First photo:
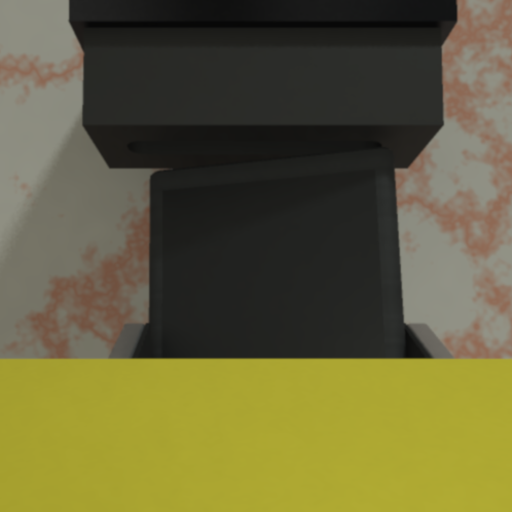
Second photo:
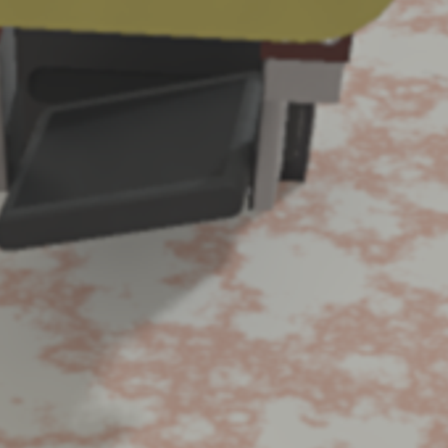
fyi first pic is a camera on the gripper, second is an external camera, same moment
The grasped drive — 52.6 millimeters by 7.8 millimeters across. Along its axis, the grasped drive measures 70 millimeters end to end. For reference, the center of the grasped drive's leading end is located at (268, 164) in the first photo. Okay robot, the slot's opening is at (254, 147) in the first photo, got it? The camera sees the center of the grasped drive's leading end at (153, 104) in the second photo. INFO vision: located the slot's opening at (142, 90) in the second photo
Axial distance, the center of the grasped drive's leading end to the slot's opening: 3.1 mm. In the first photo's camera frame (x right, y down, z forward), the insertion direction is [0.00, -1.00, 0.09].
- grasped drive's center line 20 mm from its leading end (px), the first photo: (270, 255)
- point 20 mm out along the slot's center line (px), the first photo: (254, 240)
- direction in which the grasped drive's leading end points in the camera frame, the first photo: [-0.02, -0.98, 0.18]
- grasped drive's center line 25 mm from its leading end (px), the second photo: (140, 143)
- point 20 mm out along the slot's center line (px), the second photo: (130, 128)
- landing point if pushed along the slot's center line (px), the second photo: (154, 98)
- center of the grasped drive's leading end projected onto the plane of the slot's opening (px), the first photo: (268, 150)
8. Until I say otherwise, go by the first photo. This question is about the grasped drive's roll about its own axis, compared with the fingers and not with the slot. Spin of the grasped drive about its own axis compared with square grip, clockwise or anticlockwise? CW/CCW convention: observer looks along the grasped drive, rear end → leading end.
anticlockwise
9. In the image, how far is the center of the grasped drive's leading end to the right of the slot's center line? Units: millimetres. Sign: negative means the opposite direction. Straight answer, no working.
+2.9
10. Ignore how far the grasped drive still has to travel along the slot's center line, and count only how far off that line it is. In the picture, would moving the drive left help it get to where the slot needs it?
Yes
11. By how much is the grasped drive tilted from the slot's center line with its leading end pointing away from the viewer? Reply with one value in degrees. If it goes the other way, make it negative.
+5
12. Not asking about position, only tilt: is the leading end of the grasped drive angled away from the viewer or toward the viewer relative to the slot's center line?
away
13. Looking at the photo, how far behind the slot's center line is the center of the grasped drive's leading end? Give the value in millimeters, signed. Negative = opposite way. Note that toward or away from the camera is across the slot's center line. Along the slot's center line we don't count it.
+1.8
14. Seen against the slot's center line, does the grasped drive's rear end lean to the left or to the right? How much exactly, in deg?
1 degree right
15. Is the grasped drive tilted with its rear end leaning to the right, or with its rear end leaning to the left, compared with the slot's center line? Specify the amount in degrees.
1 degree right
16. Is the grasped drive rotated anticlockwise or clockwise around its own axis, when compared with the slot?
anticlockwise
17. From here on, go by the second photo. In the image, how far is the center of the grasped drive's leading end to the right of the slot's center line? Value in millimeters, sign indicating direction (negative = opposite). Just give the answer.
+3.3
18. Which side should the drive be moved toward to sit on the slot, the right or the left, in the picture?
left
